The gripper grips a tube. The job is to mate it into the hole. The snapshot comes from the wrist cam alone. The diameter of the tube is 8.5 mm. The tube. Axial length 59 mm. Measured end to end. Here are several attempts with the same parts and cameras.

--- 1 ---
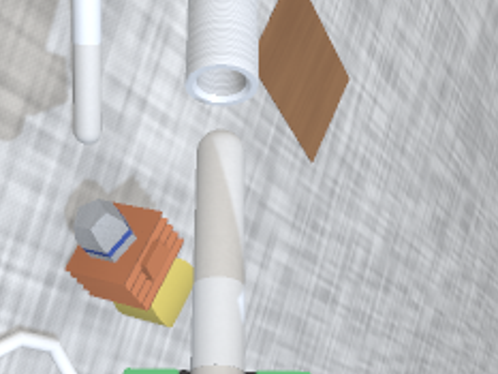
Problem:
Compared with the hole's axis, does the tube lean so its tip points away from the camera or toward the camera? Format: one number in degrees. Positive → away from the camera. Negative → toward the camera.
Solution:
0
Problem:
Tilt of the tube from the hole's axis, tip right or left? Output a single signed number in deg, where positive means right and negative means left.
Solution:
0
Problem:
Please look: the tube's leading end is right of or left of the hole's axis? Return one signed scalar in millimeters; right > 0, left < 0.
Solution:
0.0
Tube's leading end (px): (220, 133)
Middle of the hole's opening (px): (221, 85)
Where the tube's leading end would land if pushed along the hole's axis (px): (221, 85)
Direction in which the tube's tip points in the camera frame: [0.03, -0.91, 0.42]

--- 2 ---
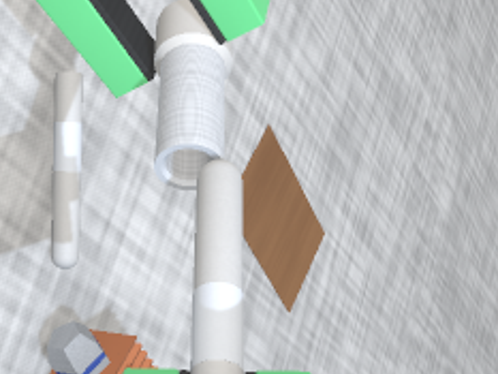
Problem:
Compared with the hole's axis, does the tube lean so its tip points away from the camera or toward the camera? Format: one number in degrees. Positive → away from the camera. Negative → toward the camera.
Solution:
0
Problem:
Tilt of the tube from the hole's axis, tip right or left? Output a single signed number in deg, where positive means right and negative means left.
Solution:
0
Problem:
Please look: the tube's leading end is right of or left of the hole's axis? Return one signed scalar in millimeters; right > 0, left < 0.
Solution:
5.8
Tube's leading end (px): (219, 165)
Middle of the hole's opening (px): (189, 167)
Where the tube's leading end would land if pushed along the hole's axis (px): (219, 160)
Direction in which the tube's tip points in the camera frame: [0.03, -0.80, 0.60]

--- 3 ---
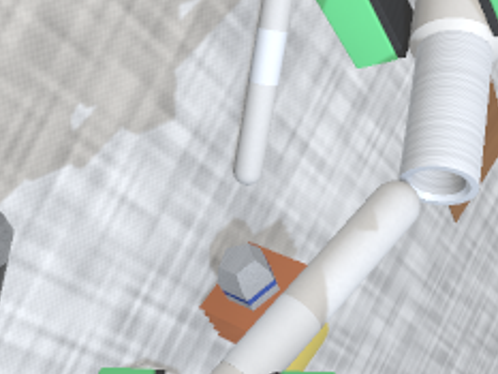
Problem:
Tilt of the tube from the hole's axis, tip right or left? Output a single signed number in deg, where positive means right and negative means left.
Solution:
30
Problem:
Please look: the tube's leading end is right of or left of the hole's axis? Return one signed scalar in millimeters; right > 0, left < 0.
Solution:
-4.6
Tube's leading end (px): (409, 189)
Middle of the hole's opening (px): (438, 186)
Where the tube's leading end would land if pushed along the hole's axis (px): (410, 185)
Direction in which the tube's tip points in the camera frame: [0.67, -0.70, 0.27]

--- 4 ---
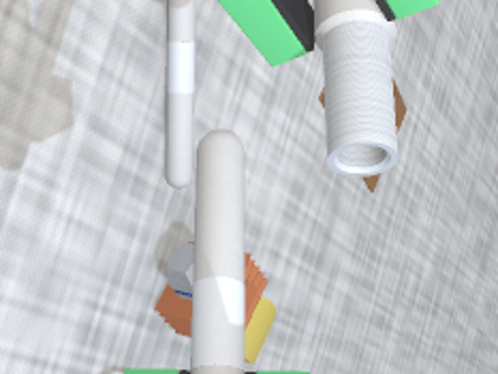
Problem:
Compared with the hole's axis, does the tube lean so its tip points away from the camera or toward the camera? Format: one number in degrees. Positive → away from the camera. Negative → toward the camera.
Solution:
0
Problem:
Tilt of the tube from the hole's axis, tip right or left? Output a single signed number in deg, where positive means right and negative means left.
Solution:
0
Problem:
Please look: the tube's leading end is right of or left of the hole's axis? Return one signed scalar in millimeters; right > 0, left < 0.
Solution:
-25.8
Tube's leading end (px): (220, 133)
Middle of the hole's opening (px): (362, 159)
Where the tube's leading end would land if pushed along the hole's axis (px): (221, 121)
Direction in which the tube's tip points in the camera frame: [0.03, -0.91, 0.42]

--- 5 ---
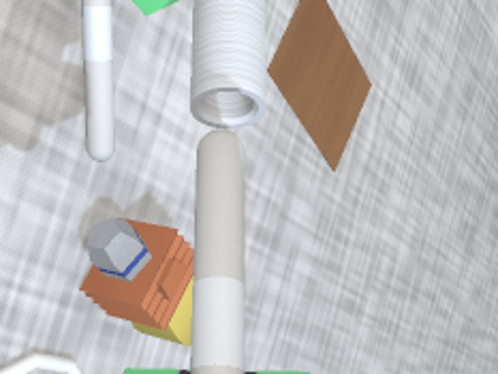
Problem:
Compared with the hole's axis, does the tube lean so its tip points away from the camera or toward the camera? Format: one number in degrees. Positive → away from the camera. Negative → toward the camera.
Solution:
0
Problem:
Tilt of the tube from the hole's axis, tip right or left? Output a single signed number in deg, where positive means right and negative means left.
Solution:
0
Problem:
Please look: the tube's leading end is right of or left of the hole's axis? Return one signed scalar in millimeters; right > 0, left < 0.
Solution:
-1.2
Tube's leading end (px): (220, 133)
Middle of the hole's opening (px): (227, 108)
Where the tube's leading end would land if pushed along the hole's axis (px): (221, 119)
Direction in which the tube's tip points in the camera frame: [0.03, -0.91, 0.42]

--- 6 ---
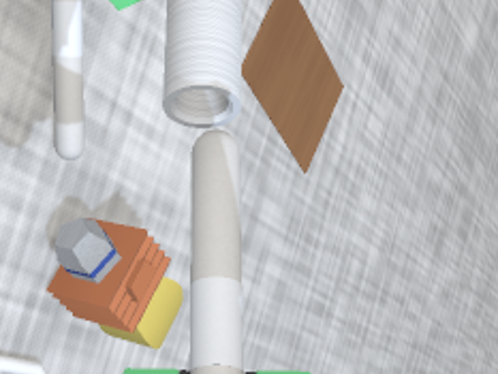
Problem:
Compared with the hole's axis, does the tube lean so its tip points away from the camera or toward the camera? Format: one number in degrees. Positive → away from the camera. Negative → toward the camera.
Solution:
0
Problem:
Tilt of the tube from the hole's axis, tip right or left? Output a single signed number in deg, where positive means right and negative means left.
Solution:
-1
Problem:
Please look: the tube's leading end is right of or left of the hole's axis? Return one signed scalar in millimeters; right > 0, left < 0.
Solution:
2.5
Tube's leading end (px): (215, 133)
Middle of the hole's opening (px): (201, 107)
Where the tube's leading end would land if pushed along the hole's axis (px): (215, 132)
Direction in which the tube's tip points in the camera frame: [0.01, -0.91, 0.42]
